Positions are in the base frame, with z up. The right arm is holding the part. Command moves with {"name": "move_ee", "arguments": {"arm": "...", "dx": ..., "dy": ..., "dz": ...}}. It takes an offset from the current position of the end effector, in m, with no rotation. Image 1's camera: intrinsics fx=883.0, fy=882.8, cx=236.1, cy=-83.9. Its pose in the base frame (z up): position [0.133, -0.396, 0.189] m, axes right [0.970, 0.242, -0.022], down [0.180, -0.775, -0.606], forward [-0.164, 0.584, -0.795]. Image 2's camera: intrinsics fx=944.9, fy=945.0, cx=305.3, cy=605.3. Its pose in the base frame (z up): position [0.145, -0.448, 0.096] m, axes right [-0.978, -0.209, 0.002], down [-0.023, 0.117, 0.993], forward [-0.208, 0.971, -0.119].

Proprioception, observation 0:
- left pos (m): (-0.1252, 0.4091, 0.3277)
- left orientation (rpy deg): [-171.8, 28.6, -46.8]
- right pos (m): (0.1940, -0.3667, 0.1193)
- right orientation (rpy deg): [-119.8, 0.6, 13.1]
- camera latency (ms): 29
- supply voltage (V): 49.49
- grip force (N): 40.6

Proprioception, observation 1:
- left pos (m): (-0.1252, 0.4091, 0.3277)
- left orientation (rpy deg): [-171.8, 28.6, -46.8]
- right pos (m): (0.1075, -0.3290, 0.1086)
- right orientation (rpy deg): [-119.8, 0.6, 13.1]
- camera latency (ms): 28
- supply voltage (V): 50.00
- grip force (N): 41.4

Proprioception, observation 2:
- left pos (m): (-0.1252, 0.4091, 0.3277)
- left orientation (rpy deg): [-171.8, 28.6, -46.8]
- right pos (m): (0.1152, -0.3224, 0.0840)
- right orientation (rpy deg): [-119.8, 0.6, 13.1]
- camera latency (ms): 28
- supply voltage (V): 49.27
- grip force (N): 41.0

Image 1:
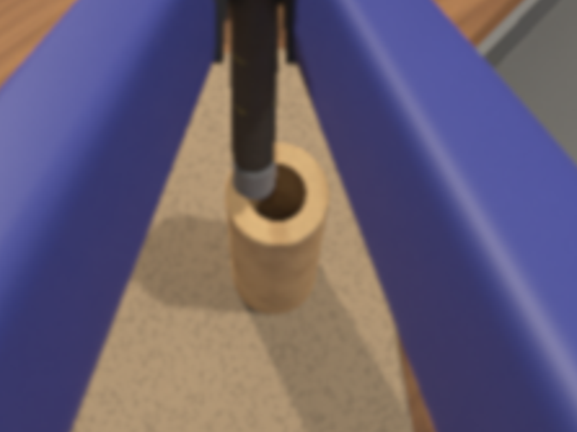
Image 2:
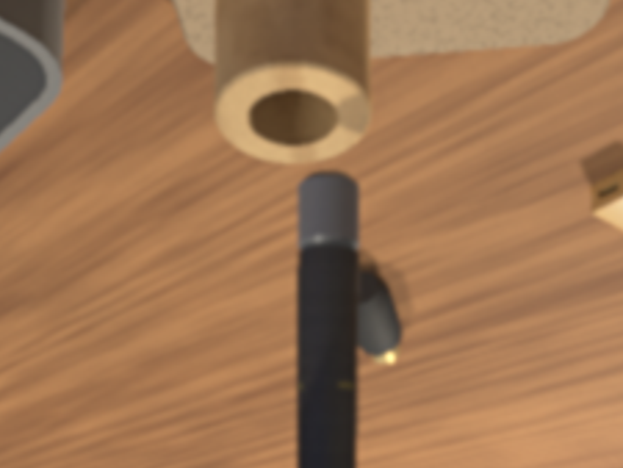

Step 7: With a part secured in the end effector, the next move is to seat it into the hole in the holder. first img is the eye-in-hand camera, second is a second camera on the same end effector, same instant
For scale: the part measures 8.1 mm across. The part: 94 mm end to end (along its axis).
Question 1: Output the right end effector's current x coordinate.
0.1152 m

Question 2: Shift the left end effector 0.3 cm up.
{"name": "move_ee", "arguments": {"arm": "left", "dx": 0.0000, "dy": 0.0000, "dz": 0.0030}}

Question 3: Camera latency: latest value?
28 ms

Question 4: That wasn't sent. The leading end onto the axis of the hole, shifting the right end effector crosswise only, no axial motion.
{"name": "move_ee", "arguments": {"arm": "right", "dx": 0.0041, "dy": 0.0028, "dz": 0.0000}}
